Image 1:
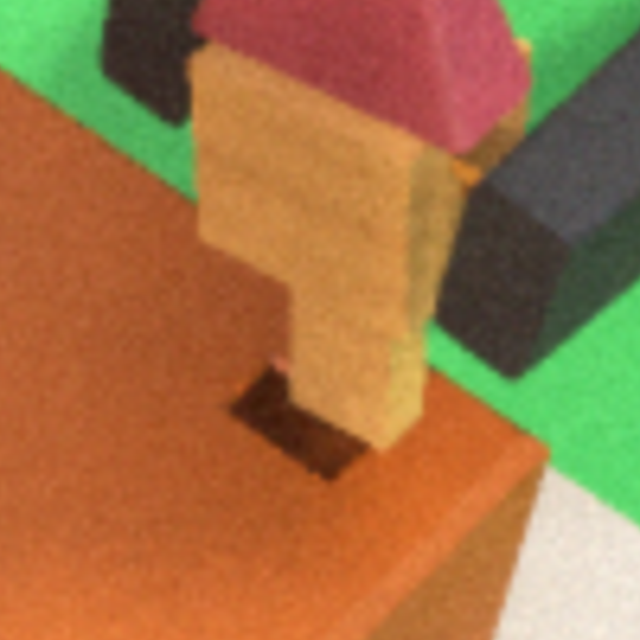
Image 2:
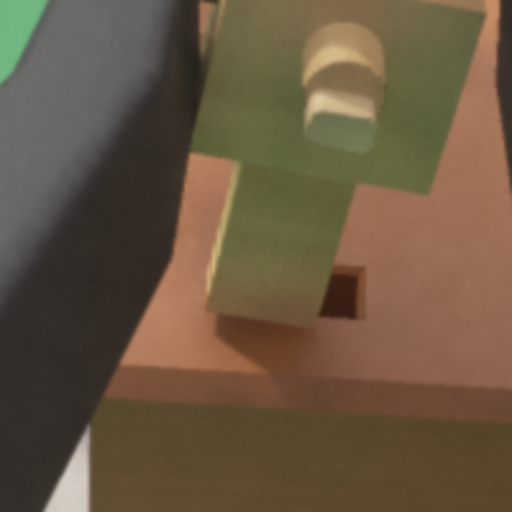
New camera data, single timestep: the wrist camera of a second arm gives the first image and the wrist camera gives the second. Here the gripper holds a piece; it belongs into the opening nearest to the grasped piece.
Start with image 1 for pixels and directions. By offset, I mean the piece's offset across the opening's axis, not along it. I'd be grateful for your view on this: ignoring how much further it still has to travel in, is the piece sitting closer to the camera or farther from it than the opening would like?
farther
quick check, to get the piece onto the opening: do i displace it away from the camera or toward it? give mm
toward the camera, 1 mm
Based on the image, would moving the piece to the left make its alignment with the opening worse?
No
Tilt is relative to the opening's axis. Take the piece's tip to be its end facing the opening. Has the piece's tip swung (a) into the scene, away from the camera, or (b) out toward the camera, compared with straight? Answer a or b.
b
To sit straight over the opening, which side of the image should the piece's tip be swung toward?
Left
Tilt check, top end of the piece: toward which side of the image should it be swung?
Right
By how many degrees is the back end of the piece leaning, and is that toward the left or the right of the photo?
7°, toward the left.
